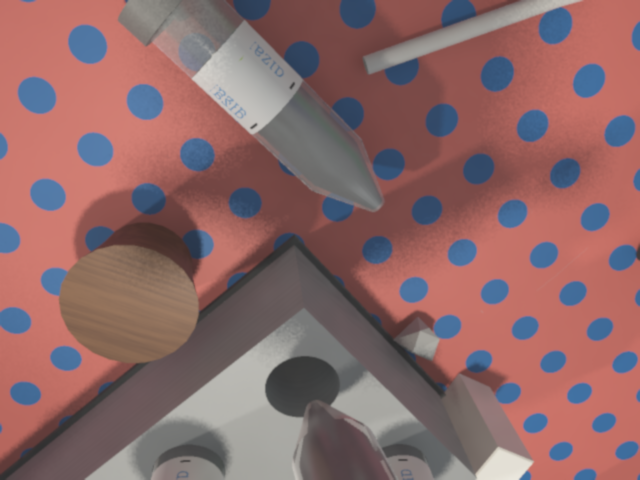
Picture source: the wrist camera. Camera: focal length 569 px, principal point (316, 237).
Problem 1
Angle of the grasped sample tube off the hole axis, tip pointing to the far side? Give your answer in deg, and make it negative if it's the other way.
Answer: 3
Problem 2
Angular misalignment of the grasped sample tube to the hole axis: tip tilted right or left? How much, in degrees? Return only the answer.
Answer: 9° left
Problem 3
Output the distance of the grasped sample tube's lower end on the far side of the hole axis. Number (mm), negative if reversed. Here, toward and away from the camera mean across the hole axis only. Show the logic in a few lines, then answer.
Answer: Tip at (315, 408), hole at (302, 387)
Gap along the axis ≈ 12.2 mm
Pushed straight in, it lands at (311, 385)
Its miss has a component of 1.2 px to the near side
Scale that way ≈ 2.34 px/mm
Offset = 1.2 / 2.34 = 0.5 mm
Answer: -0.5
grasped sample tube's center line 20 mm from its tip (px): (332, 448)
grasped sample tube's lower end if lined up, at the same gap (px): (305, 411)
